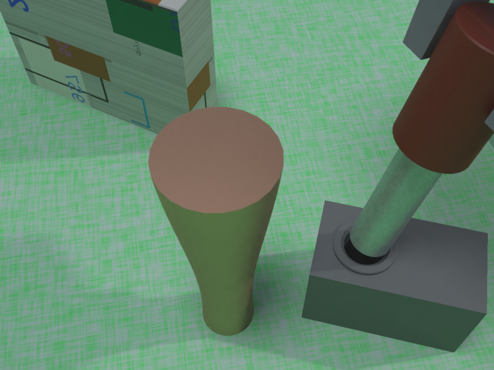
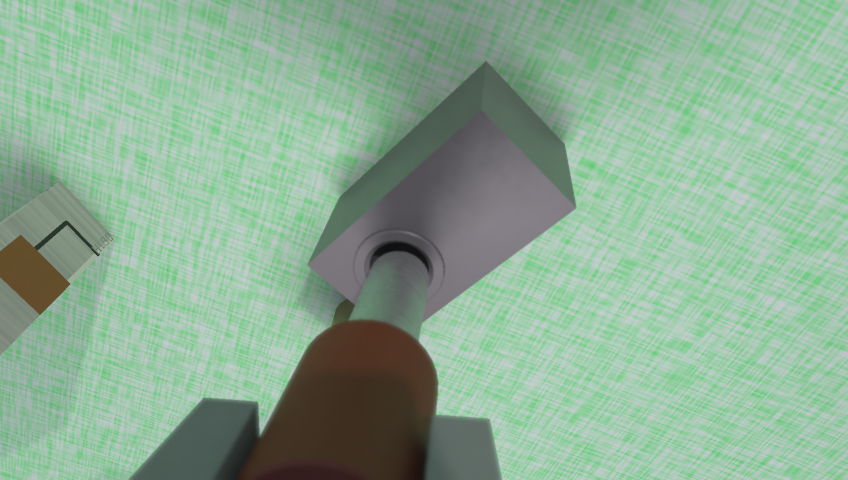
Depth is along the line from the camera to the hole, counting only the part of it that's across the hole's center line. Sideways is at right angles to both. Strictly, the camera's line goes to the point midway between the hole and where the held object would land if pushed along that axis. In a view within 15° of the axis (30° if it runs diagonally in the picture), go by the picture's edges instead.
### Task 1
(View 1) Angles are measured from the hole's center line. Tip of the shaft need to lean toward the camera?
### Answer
No
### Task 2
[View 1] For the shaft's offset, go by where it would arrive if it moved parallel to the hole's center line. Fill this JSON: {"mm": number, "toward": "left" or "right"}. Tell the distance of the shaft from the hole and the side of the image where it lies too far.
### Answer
{"mm": 0.9, "toward": "right"}
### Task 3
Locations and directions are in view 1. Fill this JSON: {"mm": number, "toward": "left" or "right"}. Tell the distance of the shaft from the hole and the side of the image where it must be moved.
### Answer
{"mm": 0.9, "toward": "left"}
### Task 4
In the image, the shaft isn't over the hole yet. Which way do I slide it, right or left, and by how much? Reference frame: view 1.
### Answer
Left, 0.9 mm
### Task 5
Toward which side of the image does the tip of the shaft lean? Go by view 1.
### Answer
Left
